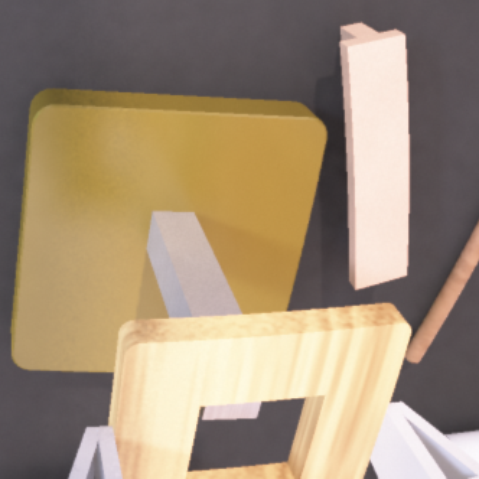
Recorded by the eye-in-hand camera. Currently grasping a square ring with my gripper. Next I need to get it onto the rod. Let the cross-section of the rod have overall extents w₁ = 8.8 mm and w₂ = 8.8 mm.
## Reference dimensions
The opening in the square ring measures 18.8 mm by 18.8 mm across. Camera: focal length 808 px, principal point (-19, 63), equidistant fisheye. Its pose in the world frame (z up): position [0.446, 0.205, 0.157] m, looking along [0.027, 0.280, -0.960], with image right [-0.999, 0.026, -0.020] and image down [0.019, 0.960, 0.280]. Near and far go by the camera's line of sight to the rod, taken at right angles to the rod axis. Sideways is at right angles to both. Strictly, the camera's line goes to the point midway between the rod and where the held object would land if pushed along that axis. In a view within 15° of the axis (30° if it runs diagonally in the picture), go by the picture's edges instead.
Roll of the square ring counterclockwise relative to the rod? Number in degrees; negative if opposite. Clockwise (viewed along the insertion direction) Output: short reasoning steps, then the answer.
Across its leading end, its midline runs from (106, 433) to (365, 410)
Matched to the rod, that would run from (107, 427) to (363, 415)
So it's rolled about 3° counterclockwise
Final answer: 3
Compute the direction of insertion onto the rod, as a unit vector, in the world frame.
[0.00, 0.00, -1.00]
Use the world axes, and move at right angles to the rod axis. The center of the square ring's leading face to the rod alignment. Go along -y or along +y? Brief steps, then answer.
Move right ≈ 0.5 mm, along [-0.92, -0.39, 0.00]
Move to the far side ≈ -4.0 mm, along [-0.39, 0.92, 0.00]
y: 0.5 × -0.39 + -4.0 × 0.92 = -3.9 mm
Final answer: -y
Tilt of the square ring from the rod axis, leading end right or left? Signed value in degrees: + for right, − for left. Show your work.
Leading end at (242, 424)
10 mm back along its center line: (260, 469)
If it were straight, that would be at (259, 469)
The difference has a component of 0.8 px right
At about 7.12 px/mm, that's 0.8 / 7.12 = 0.1 mm
Its tail end leans asin(0.1 / 10) = 1° that way, so its leading end points left
Final answer: -1
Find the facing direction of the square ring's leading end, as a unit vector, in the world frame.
[0.01, 0.00, -1.00]
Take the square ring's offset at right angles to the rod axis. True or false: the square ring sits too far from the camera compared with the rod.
True
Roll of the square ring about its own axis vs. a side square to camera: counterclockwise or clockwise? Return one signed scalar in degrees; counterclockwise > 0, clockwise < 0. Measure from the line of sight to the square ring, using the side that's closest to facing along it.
-25
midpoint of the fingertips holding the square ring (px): (248, 441)
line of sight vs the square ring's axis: 45°
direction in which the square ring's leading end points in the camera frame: [0.01, -0.28, 0.96]
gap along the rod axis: 2.1 mm
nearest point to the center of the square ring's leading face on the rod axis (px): (239, 406)
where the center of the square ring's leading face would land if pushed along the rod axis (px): (239, 415)
